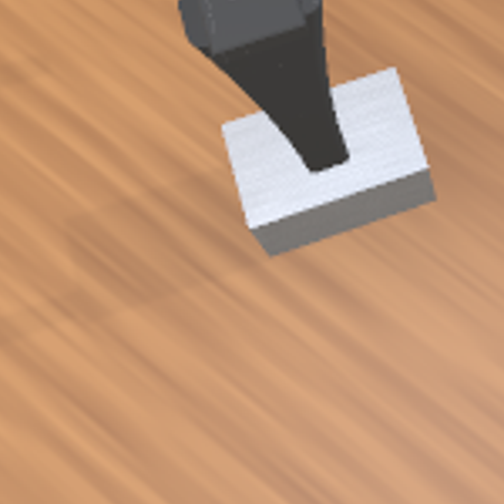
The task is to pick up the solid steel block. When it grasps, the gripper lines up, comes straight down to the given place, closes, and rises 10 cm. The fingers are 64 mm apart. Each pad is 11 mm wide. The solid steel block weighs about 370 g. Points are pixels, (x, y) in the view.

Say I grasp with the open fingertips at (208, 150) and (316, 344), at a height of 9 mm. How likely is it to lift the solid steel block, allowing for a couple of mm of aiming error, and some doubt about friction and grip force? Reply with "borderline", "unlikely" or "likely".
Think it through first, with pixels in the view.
Way in: clear.
The fingers overlap it by 22 mm from their tips.
They meet a corner or a slope.
That's too steep for friction to hold.
Answer: unlikely
